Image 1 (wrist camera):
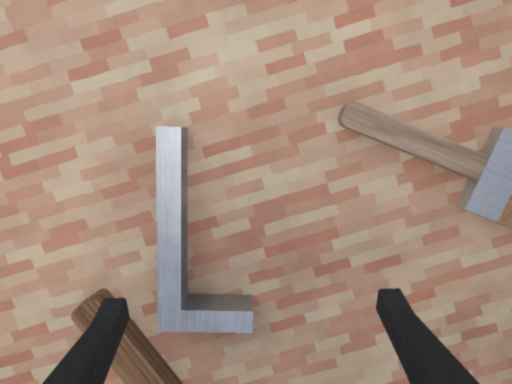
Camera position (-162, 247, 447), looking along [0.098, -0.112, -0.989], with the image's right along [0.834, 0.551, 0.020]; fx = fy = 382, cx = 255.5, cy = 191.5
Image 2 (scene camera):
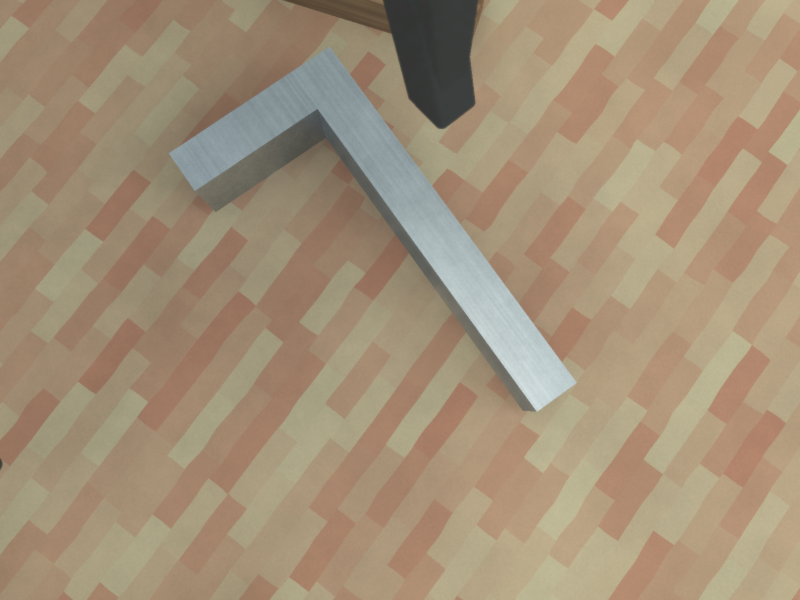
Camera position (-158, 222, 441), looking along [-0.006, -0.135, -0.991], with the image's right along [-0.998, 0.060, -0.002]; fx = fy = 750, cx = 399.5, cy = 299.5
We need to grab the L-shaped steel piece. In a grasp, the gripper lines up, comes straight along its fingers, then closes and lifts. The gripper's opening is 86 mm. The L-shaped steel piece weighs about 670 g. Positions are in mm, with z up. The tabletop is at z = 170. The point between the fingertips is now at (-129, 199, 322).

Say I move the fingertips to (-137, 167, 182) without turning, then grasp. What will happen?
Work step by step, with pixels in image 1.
Open fingertips: (155, 250) and (276, 247)
Their height above the table: 12 mm
Way in: clear.
The fingers overlap it by 18 mm from their tips.
Width at the pads: 15 mm
Once gripped, the pads press on it head-on.
Weight: about 670 g
Center of mass: (185, 250)
The pads can hold that.
Answer: It's held firmly, and lifts cleanly.

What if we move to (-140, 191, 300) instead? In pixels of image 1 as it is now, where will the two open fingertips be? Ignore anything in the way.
(111, 286) and (326, 279)

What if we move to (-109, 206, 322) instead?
(188, 323) and (433, 314)

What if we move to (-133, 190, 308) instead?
(118, 307) and (342, 299)

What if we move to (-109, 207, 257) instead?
(208, 259) and (374, 254)
